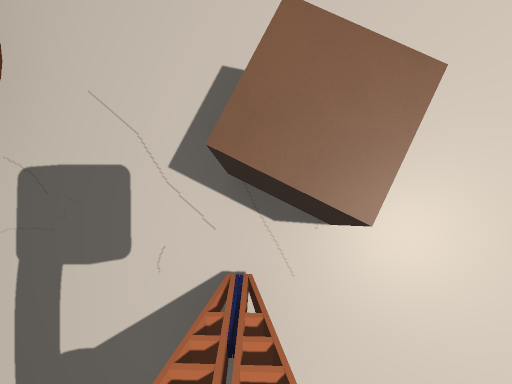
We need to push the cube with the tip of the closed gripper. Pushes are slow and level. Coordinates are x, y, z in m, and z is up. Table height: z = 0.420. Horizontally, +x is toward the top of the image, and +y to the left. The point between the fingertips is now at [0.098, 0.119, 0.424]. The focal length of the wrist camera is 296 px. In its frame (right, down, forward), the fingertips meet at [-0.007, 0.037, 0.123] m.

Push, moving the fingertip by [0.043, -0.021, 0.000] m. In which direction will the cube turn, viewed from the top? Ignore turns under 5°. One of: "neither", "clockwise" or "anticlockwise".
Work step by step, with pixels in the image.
The push goes from [240, 280] to [289, 177].
In the image, it goes mostly up.
The center of mass is at [312, 131]. Projected to the push's height, it's at [304, 146].
The push's line passes through the center of mass.
Pushing up, through the center of mass, slides it with almost no turn.
Answer: neither

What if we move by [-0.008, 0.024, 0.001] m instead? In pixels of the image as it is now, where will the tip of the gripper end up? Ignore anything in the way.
[180, 300]

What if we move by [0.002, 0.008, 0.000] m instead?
[220, 274]
